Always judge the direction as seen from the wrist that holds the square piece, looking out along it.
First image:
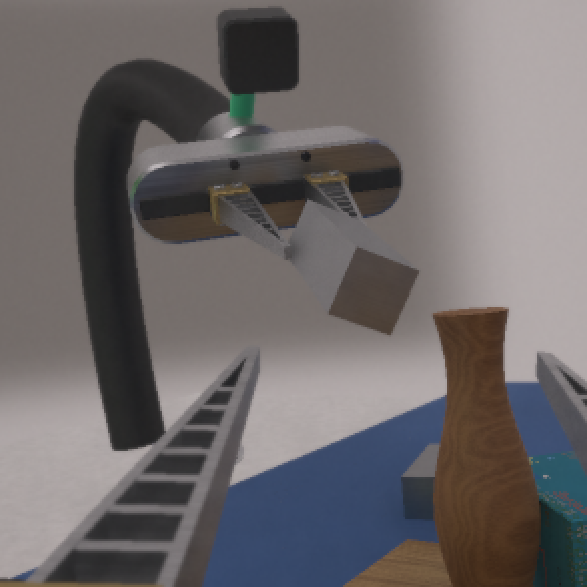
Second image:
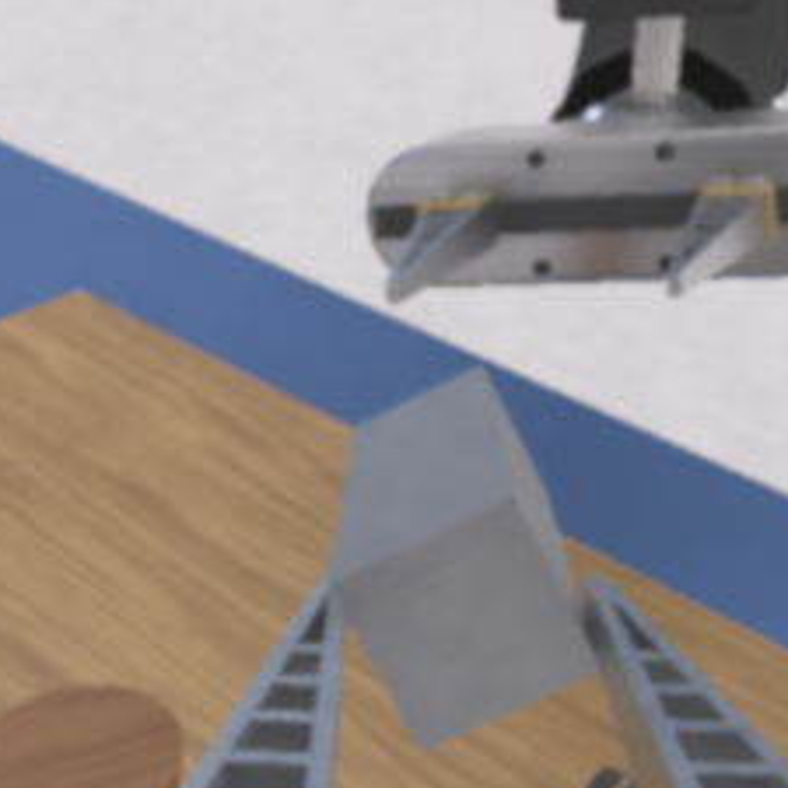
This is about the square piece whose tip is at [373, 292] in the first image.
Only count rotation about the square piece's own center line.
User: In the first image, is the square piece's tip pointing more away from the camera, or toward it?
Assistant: toward
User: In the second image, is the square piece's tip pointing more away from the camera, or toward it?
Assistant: away
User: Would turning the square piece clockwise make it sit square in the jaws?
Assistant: yes
